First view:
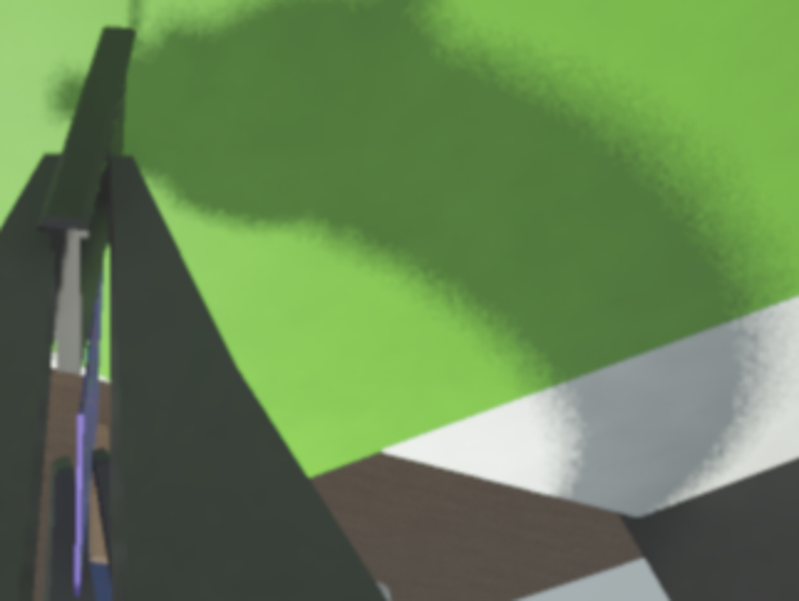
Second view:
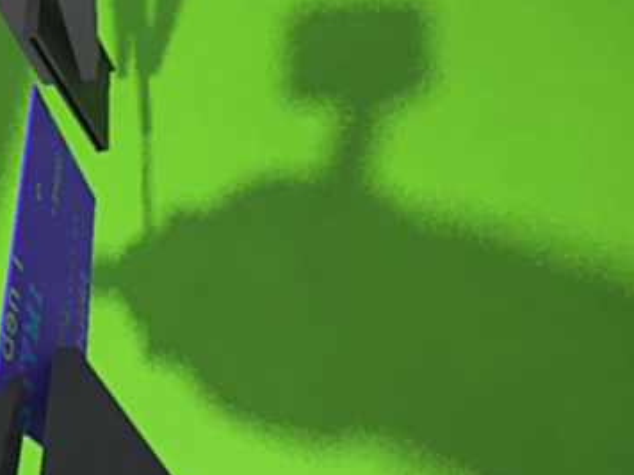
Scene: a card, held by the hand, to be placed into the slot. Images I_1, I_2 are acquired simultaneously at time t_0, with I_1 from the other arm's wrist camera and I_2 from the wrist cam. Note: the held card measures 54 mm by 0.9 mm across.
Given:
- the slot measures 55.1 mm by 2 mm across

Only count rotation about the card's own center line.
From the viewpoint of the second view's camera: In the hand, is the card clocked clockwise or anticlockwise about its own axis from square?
Anticlockwise

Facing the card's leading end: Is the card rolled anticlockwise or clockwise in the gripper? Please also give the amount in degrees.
Clockwise, 19°

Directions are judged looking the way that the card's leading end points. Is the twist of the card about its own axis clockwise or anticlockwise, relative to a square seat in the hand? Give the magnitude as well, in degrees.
Anticlockwise, 19°
